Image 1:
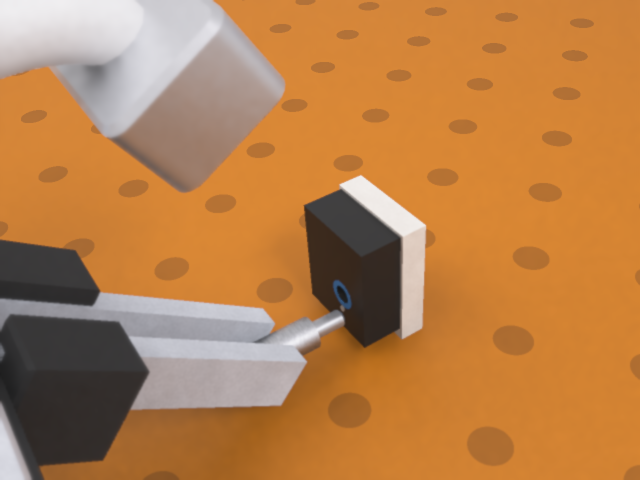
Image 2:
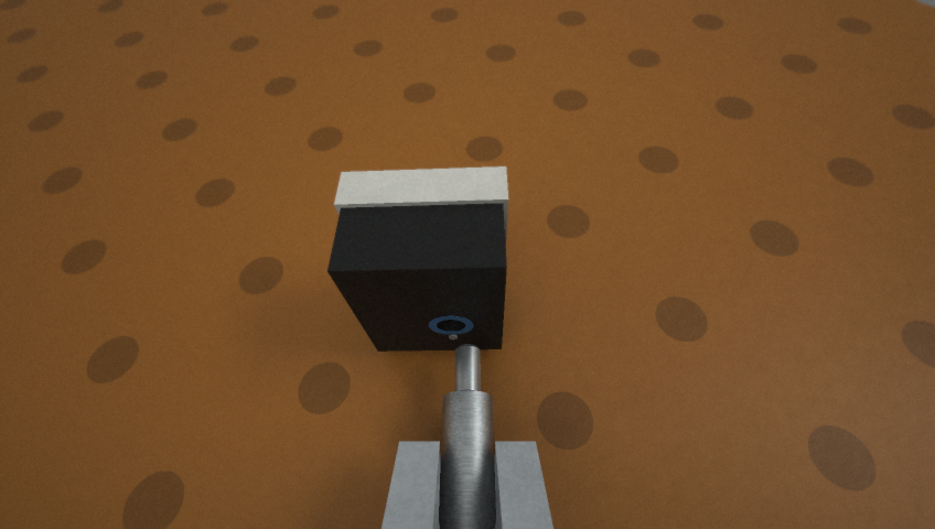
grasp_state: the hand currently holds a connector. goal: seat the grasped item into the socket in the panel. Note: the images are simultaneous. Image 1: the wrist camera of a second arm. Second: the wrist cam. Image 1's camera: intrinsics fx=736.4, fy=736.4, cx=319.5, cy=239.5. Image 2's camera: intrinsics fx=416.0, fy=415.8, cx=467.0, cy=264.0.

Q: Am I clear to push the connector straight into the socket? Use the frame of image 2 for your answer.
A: Not yet. Move the connector 4 mm to the left and 5 mm toward the viewer. Then guide it straight in.
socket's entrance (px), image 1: [342, 294]
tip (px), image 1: [341, 316]
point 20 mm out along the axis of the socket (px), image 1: [287, 322]
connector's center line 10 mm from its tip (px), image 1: [314, 330]
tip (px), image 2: [467, 347]
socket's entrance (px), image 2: [451, 325]
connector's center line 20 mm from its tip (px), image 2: [467, 444]
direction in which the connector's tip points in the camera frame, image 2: [0.00, -0.84, 0.55]
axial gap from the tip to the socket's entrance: 3 mm
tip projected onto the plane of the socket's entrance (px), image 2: [467, 335]
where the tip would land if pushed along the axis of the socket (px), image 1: [349, 312]
